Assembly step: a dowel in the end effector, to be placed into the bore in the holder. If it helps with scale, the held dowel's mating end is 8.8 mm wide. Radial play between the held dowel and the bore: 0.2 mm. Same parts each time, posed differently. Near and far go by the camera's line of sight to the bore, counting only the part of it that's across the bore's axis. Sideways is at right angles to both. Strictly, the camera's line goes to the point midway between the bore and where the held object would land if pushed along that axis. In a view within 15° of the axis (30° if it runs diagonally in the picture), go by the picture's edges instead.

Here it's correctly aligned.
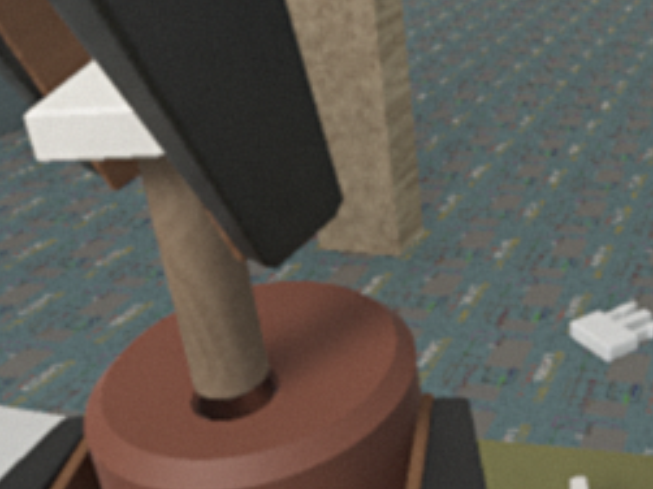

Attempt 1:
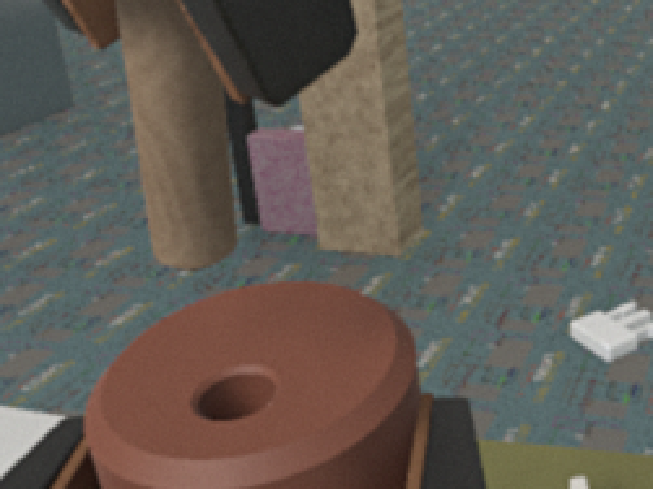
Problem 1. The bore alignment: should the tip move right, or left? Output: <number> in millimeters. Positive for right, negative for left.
0.7
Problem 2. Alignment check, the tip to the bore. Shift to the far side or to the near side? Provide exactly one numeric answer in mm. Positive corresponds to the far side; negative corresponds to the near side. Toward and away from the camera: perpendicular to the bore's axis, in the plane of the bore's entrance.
2.1
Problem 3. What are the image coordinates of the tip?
[196, 251]
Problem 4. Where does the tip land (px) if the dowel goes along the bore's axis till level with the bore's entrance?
[232, 404]

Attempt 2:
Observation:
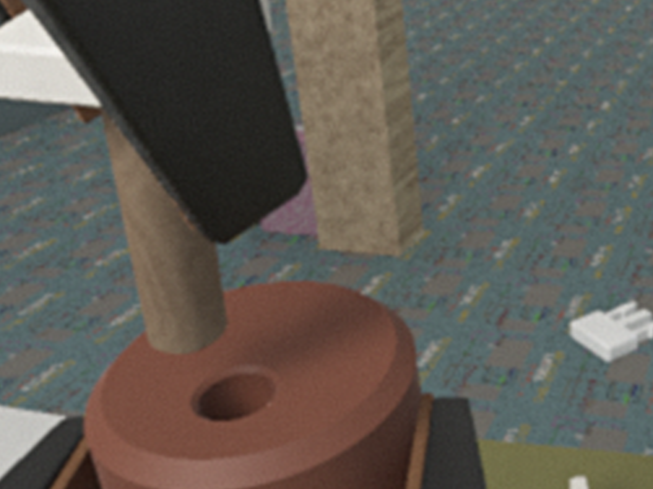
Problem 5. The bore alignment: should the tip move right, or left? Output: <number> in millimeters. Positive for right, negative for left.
3.6
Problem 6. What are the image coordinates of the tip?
[189, 334]
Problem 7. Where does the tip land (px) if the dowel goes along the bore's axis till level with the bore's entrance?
[205, 401]

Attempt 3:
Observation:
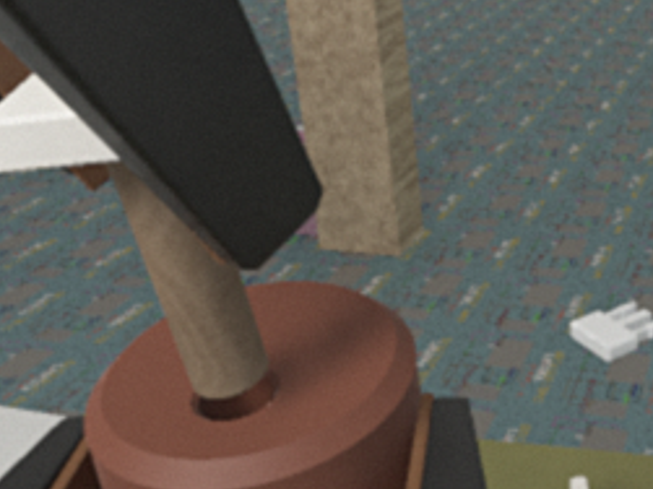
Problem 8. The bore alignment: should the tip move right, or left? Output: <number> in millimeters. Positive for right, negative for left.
-0.1
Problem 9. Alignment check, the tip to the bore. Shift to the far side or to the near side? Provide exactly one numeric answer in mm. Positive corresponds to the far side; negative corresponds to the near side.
3.3
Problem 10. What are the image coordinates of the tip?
[233, 378]
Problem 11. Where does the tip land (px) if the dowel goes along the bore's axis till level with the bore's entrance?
[240, 407]

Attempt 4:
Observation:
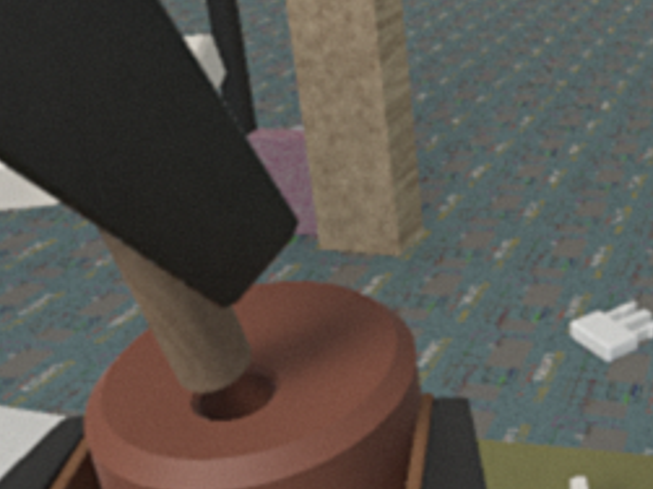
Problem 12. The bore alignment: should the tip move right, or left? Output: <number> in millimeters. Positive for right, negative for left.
1.4
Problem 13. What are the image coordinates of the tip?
[217, 367]
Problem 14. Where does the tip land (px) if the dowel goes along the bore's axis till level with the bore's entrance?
[223, 394]
